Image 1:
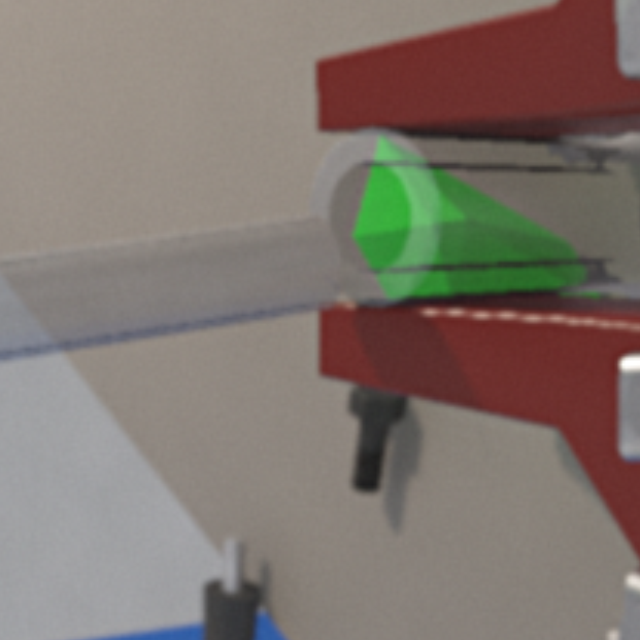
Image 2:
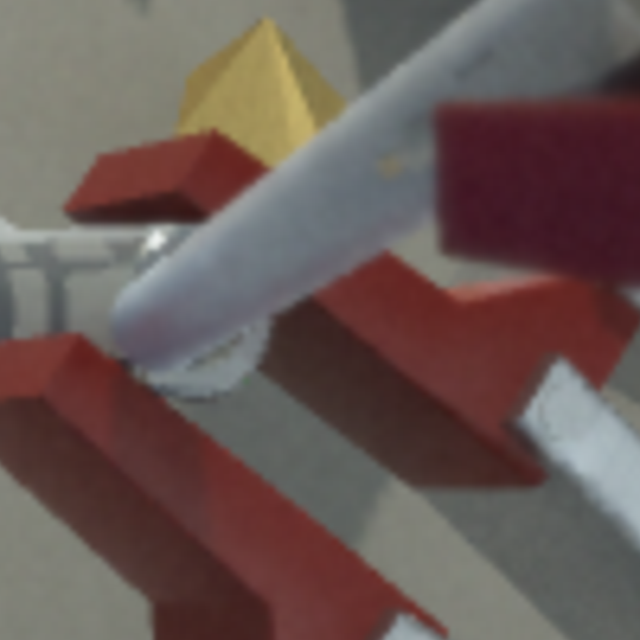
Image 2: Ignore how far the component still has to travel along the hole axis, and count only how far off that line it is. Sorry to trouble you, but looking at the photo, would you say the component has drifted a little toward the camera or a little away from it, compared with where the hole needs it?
toward
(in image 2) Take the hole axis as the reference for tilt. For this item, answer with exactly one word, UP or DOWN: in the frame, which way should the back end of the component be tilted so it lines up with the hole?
DOWN
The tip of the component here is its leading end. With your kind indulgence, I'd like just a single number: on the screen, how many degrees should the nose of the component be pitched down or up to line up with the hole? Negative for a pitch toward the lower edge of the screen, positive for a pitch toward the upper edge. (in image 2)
+6°
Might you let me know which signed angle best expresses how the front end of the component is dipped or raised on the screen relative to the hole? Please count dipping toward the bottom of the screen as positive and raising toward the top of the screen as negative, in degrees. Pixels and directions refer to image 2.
+6°
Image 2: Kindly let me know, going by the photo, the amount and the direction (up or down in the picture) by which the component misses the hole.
Down, 0.8 mm
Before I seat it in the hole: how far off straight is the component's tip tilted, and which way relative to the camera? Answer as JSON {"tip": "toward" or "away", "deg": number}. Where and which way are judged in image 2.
{"tip": "away", "deg": 20}
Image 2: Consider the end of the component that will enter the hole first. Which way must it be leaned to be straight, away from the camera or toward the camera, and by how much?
Toward the camera, 20°
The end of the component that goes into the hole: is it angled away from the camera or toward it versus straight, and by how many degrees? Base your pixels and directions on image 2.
Away from the camera, 20°
